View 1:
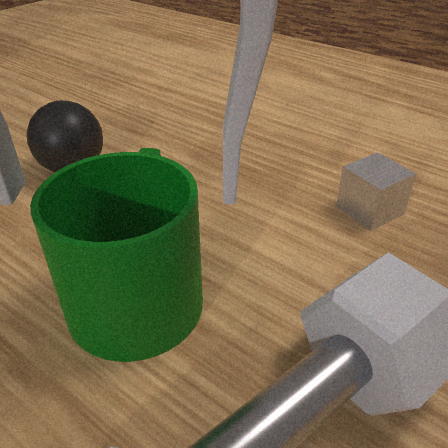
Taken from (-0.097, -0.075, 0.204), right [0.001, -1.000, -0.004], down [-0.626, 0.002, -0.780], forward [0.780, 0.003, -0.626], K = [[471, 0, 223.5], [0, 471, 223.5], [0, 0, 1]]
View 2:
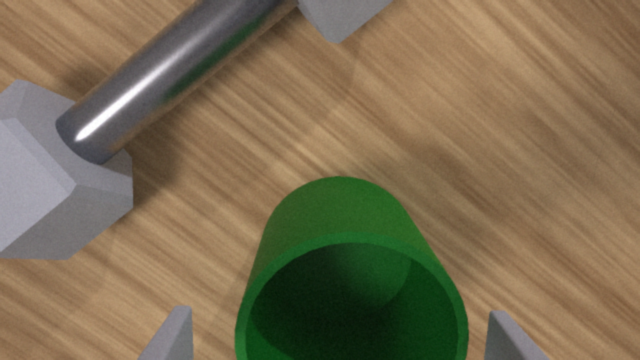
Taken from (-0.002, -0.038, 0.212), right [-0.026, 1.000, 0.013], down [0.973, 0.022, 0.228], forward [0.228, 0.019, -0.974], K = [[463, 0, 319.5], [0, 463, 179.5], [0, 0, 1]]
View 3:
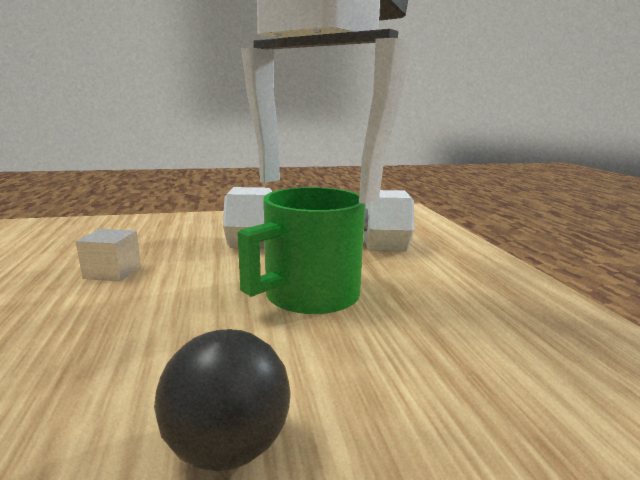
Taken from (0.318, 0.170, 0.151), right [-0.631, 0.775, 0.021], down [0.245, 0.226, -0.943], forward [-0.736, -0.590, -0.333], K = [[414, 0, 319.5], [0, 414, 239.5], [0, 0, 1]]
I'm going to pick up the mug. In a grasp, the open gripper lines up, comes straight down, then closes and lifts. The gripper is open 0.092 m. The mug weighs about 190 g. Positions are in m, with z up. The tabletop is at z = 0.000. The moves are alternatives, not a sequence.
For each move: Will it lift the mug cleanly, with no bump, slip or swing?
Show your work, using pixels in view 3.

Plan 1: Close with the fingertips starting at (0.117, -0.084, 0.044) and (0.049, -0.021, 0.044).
Open fingertips: (230, 233) and (342, 230)
Their height above the table: 0.044 m
Way in: a finger hits the mug at (353, 193).
Answer: No.

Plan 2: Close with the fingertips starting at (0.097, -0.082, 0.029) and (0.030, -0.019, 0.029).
Open fingertips: (251, 244) and (357, 241)
Their height above the table: 0.029 m
Way in: clear.
The fingers overlap it by 0.048 m from their tips.
They meet a corner or a slope.
That's too steep for friction to hold.
Answer: No.
